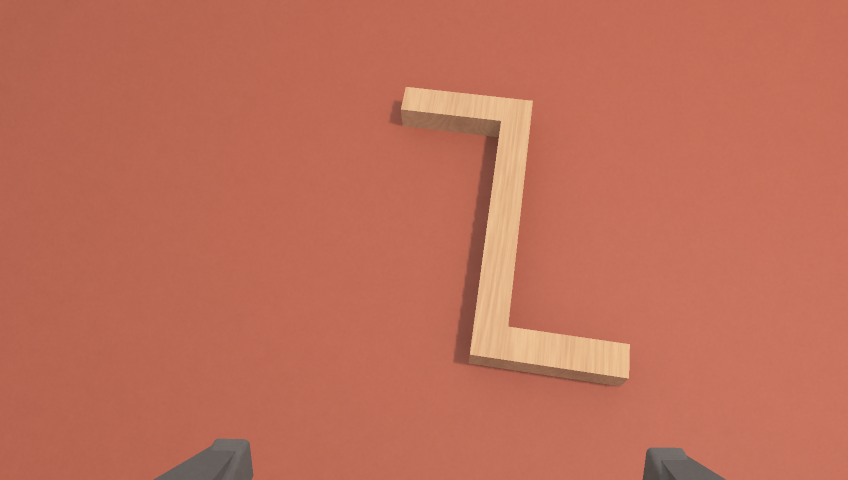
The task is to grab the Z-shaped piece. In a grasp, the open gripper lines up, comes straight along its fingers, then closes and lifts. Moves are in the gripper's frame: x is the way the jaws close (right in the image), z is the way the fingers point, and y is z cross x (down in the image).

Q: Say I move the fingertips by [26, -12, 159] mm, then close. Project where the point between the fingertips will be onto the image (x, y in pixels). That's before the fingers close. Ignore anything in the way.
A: [502, 223]

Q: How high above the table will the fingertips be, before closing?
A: 9 mm

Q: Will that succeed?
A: Yes
